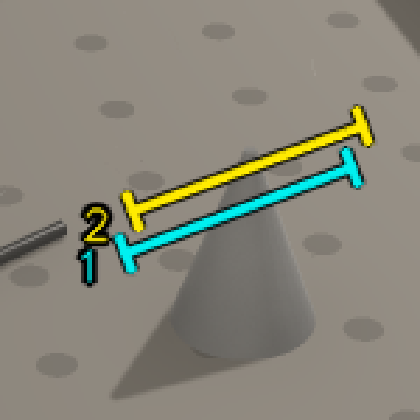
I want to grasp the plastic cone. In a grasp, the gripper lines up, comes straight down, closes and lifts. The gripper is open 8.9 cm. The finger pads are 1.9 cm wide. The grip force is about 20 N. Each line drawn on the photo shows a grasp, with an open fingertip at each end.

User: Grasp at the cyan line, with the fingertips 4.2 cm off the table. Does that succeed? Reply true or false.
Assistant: true
